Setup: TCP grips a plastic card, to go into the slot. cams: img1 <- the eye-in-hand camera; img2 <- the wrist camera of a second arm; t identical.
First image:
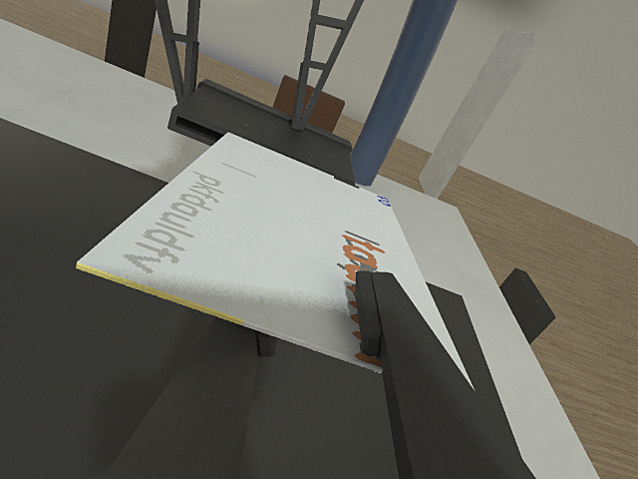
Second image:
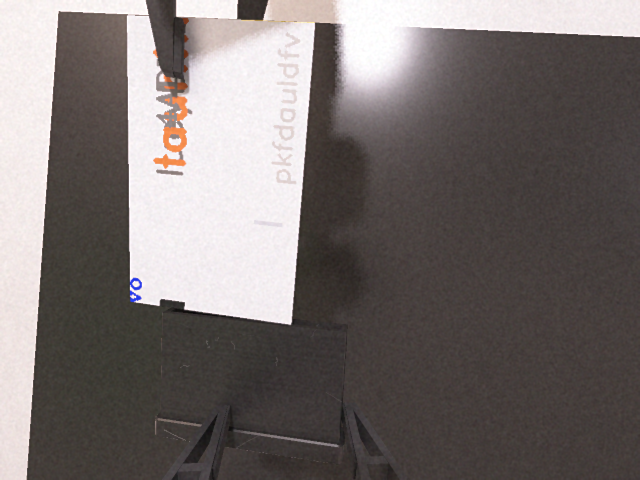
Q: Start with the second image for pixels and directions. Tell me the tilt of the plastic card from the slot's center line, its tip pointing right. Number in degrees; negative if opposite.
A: 0
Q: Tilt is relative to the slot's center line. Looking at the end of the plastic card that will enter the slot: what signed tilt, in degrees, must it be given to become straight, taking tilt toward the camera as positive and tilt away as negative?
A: 6°
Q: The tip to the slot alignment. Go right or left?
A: Right
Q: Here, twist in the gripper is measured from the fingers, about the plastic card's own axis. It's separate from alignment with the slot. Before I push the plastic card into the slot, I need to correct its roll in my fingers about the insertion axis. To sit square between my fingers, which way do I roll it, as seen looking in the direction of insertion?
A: Counterclockwise
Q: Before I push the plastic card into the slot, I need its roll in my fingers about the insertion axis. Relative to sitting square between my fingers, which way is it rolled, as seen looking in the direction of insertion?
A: Clockwise
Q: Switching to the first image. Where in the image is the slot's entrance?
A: (264, 156)
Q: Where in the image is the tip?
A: (309, 167)
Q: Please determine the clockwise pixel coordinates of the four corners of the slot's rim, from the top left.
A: (177, 115), (347, 185), (343, 193), (175, 125)
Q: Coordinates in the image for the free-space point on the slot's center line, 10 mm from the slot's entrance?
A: (260, 167)
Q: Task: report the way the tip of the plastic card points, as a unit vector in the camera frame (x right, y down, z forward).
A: [0.00, -0.41, 0.91]
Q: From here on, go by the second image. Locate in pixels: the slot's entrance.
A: (254, 318)
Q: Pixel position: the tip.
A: (208, 312)
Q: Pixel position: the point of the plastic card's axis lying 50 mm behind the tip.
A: (214, 153)
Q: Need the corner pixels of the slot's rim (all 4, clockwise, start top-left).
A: (170, 311), (175, 308), (341, 325), (340, 329)
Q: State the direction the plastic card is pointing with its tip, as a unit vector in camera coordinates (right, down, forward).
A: [-0.09, 0.98, 0.18]
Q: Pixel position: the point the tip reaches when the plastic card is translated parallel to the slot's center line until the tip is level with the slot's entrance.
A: (208, 316)
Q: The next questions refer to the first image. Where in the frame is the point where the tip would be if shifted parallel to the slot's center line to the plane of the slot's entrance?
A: (310, 166)
